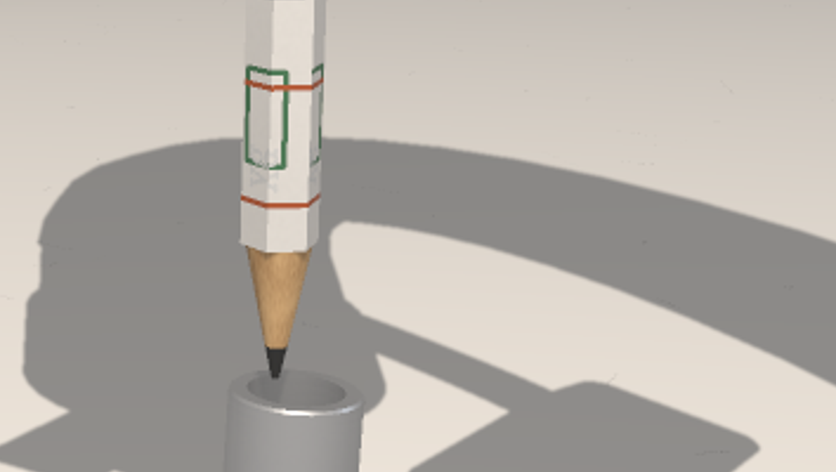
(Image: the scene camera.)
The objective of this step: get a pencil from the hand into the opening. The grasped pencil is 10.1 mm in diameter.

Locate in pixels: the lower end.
(275,377)

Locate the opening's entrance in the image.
(296,389)

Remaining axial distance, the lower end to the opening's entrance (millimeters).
1.8 mm

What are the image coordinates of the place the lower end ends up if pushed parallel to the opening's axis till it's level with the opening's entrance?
(274,390)

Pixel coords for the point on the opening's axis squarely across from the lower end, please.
(297,376)

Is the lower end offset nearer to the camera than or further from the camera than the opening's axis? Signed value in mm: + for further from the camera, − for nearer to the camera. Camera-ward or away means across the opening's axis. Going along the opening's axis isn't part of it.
-1.2

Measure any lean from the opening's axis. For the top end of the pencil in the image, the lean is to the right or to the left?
left

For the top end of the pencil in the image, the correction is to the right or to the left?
right

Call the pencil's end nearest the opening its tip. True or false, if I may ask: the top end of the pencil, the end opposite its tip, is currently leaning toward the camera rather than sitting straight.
True

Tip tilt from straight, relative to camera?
2° away from the camera.
